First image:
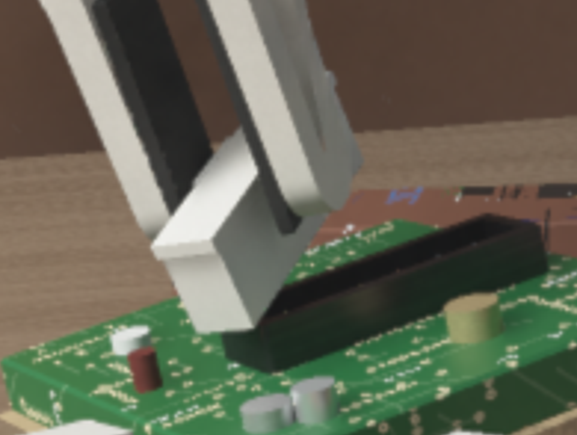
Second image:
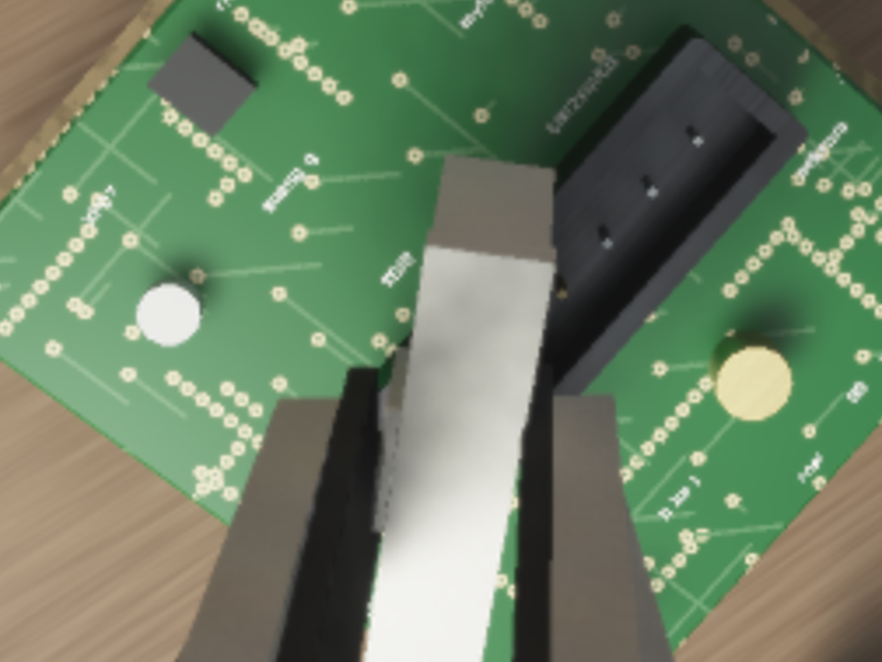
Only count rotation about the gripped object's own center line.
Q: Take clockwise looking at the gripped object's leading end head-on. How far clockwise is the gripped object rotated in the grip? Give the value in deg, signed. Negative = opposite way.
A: -9

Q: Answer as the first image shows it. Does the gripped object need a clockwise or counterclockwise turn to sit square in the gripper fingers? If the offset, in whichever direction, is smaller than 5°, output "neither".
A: Counterclockwise

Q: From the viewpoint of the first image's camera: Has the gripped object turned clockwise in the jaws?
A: Yes
